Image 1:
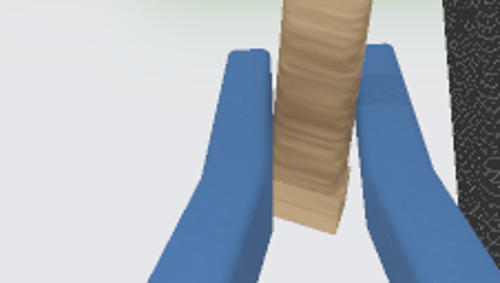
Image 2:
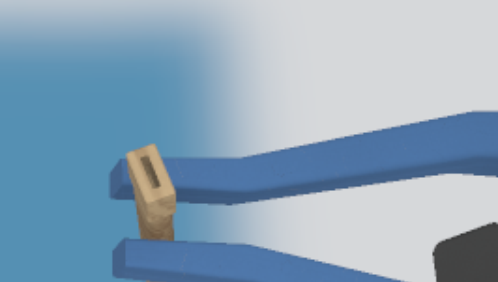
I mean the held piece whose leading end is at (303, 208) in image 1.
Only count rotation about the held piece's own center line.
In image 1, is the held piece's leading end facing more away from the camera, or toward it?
away

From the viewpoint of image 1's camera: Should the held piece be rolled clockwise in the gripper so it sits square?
no

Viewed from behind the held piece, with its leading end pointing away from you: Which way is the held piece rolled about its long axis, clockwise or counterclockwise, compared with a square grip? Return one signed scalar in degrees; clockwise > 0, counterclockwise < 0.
+18
